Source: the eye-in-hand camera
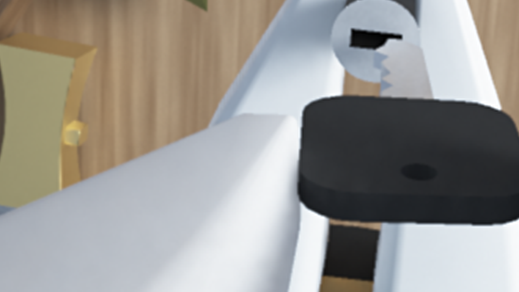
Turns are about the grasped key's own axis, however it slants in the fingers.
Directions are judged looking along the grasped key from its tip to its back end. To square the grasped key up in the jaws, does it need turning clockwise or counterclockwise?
clockwise
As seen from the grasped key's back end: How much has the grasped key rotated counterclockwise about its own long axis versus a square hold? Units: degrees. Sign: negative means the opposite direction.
-3
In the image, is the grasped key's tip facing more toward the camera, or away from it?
away
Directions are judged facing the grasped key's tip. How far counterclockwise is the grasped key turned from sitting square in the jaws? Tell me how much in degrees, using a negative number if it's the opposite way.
3
